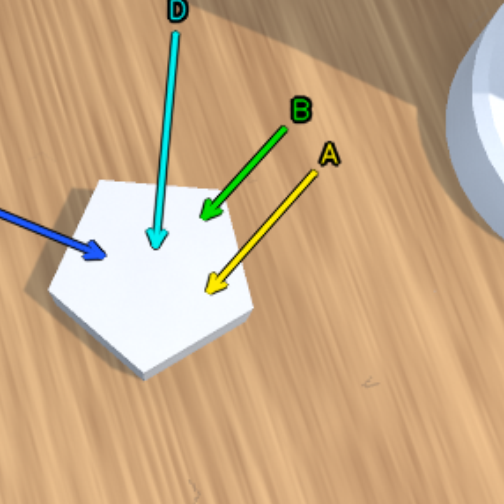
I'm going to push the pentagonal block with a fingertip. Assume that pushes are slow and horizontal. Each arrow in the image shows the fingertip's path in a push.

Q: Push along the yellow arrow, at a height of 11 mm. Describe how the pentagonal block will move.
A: It slides, and turns clockwise by about 20° (seen from above).
